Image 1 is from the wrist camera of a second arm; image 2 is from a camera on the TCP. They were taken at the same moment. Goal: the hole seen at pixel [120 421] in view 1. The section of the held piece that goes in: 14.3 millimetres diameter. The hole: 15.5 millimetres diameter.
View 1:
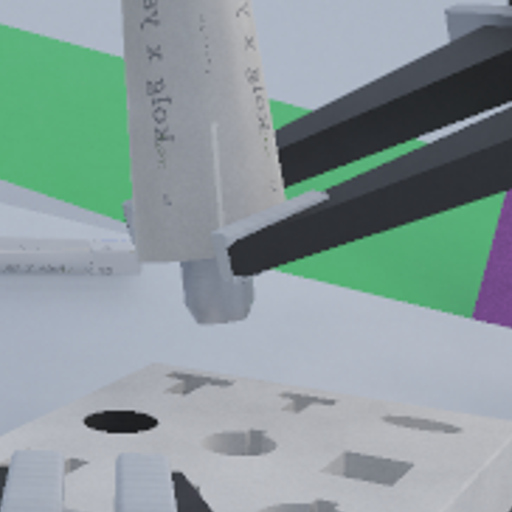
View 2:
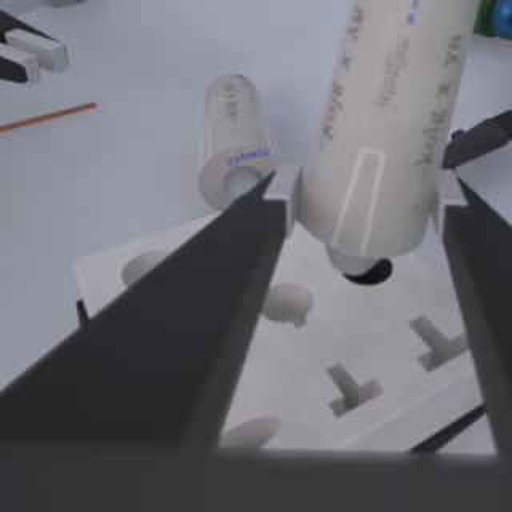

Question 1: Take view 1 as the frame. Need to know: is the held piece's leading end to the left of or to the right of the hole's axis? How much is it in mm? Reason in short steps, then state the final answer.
Tip at (222, 320), hole at (120, 421)
Gap along the axis ≈ 20.4 mm
Pushed straight in, it lands at (218, 415)
Its miss has a component of 97.8 px right
Scale that way ≈ 4.84 px/mm
Offset = 97.8 / 4.84 = 20.2 mm
Answer: 20.2 mm right

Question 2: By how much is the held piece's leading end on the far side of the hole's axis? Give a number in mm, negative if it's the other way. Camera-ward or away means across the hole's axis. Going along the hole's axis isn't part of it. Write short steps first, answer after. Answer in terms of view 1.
View 1: tip at (222, 320), hole at (120, 421)
View 2: tip at (349, 261), hole at (366, 267)
Let g be the gap along the axis, d the offset away from view 1's camera, and s the offset to the right in view 1
s ≈ 20.2 mm
In view 1 it looks 21.0 mm out along the axis: 0.95 g + 0.31 d - 0.01 s = 21.0
In view 2 it looks -4.3 mm across the axis (right is positive): 0.88 d - 0.48 s = -4.3
Solving: g = 20.3 mm, d = 6.1 mm
Answer: +6.1

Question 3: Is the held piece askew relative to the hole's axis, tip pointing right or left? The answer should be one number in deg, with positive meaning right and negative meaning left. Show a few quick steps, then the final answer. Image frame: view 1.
Tip at (222, 320)
50 mm back along its center line: (193, 73)
If it were straight, that would be at (231, 71)
The difference has a component of 37.2 px left
At about 5.07 px/mm, that's 37.2 / 5.07 = 7.3 mm
Its rear end leans asin(7.3 / 50) = 8° that way, so its tip points right
Answer: +8

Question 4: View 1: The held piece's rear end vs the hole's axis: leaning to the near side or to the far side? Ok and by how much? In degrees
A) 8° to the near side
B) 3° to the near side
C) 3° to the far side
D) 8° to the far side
D
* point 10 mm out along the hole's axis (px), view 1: (121, 374)
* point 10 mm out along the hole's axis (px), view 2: (367, 240)
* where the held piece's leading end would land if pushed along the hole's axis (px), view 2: (348, 319)

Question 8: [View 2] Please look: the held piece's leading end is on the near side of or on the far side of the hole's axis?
near side

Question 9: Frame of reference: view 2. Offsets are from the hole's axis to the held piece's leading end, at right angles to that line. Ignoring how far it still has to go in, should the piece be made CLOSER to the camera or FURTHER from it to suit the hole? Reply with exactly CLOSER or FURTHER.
FURTHER
